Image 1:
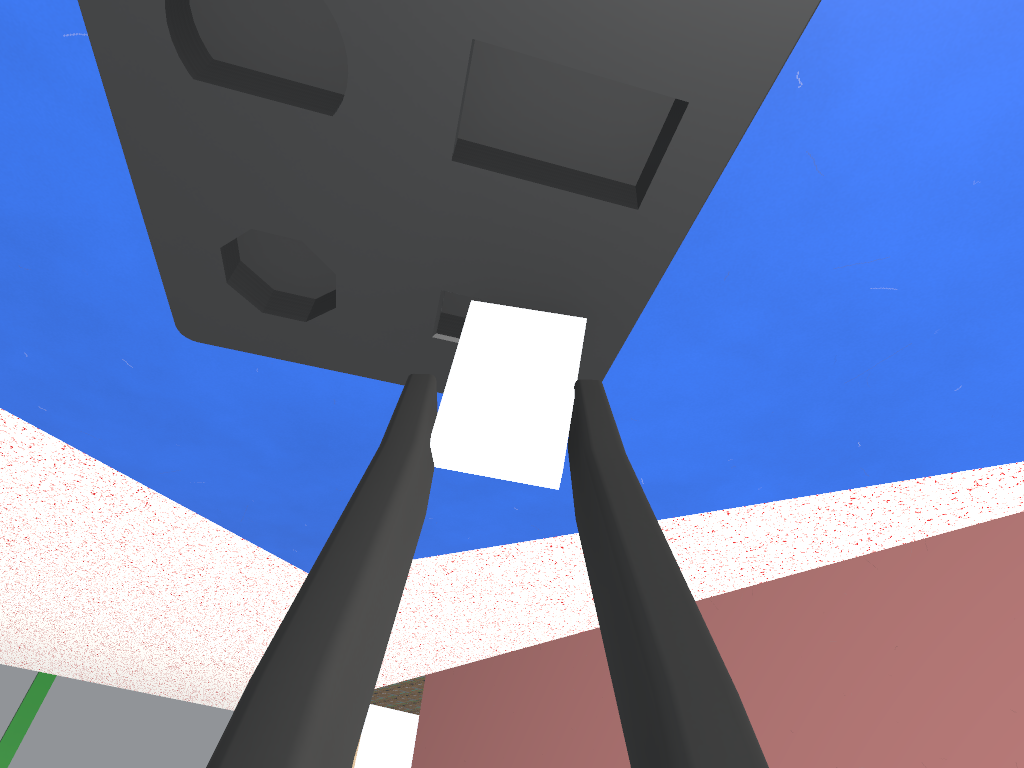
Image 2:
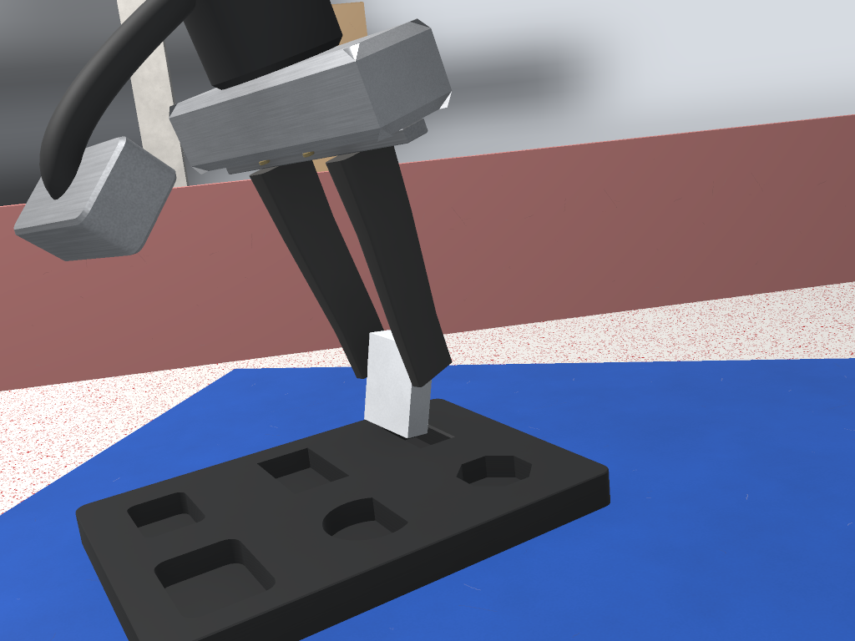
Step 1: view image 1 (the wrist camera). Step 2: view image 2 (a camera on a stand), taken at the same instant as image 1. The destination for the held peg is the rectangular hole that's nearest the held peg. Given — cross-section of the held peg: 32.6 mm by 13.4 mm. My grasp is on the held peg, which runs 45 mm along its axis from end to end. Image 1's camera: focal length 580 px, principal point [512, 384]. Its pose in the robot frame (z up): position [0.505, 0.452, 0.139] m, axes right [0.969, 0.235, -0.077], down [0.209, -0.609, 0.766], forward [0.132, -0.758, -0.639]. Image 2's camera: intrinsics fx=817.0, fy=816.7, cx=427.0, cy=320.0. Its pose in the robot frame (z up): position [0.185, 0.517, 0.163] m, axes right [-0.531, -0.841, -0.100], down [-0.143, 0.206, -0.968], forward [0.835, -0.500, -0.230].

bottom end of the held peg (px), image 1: [527, 324]
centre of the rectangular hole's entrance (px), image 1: [500, 329]
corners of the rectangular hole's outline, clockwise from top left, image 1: [444, 293], [568, 322], [551, 361], [435, 335]
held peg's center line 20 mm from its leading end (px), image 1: [514, 382]
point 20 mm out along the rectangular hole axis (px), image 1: [494, 379]
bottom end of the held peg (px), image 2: [395, 426]
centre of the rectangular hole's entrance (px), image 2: [416, 432]
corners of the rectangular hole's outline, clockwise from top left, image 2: [383, 427], [412, 418], [452, 436], [421, 447]
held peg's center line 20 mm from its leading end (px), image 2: [398, 387]
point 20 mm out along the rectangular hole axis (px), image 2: [412, 394]
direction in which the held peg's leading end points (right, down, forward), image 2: [-0.08, 0.97, 0.21]
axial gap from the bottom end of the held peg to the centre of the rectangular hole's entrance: 3.9 mm
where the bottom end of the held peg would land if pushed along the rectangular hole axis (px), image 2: [396, 433]
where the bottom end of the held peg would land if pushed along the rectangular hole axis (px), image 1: [528, 314]

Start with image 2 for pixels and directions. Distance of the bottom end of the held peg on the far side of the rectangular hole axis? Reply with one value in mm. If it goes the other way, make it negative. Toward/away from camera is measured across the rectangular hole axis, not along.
1.7

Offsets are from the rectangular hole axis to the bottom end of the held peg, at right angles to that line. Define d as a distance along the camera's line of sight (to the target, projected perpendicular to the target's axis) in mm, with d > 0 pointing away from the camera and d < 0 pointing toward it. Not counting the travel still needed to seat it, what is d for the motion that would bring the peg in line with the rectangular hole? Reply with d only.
-1.7

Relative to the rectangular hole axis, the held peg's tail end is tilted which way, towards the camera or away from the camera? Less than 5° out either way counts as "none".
none

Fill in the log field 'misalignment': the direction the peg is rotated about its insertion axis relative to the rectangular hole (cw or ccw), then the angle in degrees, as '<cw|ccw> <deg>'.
ccw 12

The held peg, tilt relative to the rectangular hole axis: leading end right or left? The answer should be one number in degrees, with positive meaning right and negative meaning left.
-10

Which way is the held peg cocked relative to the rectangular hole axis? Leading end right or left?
left

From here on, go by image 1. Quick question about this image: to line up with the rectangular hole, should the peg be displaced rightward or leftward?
It should be displaced leftward.

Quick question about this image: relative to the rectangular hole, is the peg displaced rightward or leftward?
It's displaced rightward.

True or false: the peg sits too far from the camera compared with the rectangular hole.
False
